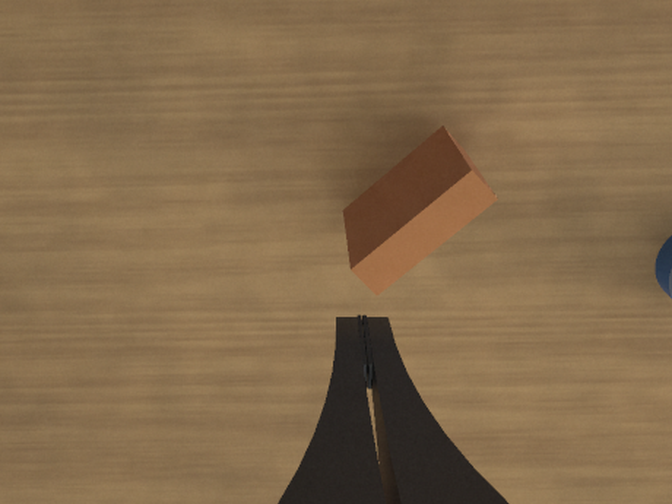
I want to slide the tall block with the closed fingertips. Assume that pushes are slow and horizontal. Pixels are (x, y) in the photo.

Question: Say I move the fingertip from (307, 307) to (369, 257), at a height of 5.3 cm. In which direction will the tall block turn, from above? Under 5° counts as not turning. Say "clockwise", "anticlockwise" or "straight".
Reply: straight
